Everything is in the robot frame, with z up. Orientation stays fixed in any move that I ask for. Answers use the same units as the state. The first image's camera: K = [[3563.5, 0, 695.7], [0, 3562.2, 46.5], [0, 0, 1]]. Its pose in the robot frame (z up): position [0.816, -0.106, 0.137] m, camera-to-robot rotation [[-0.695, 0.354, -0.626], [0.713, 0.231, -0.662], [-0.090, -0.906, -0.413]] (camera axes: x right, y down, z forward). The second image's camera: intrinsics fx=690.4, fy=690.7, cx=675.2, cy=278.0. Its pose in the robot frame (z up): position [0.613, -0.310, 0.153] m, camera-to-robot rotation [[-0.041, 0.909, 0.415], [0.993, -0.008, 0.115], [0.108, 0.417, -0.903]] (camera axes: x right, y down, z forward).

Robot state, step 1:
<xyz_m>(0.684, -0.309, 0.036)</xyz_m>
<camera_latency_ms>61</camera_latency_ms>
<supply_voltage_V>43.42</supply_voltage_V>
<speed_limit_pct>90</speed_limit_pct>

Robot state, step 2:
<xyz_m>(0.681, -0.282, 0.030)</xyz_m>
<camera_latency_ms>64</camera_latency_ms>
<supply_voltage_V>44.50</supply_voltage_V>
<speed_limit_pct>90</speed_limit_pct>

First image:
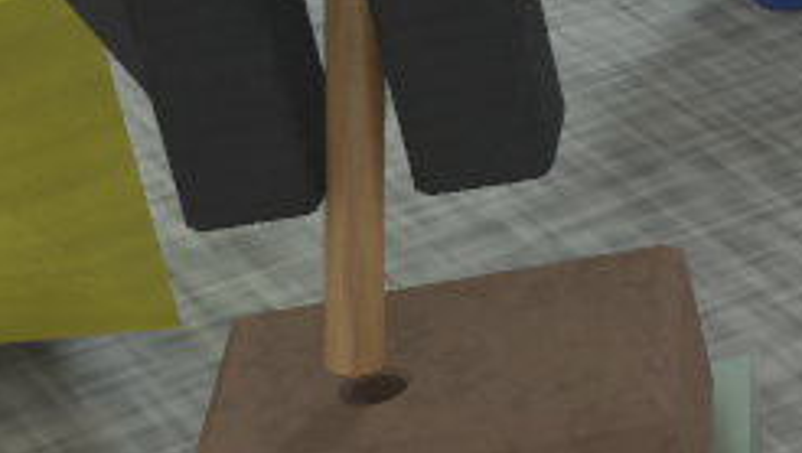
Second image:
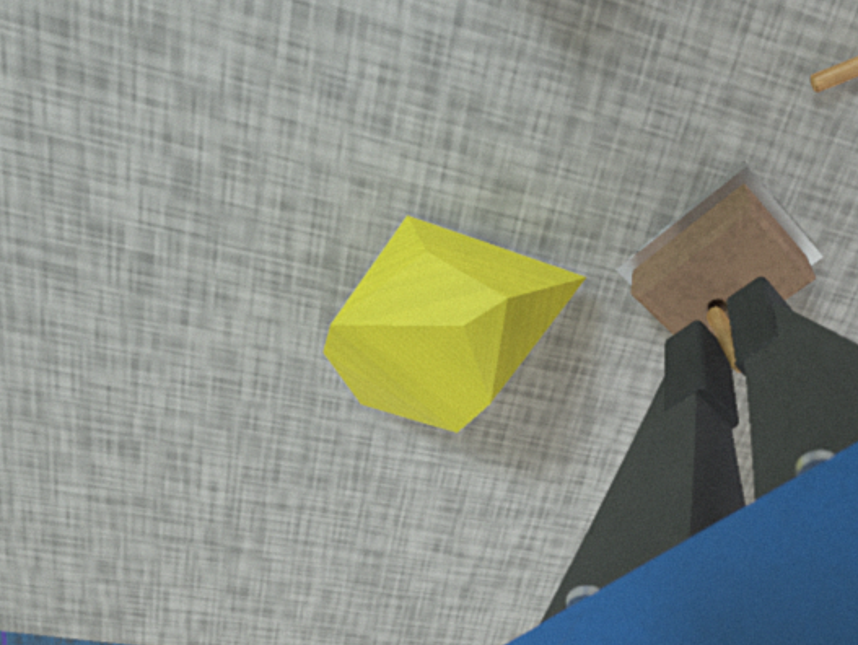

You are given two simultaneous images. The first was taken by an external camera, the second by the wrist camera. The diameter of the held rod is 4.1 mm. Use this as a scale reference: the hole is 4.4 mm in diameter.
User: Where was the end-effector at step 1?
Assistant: (0.684, -0.309, 0.036)

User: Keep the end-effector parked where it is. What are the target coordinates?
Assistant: (0.681, -0.282, 0.030)
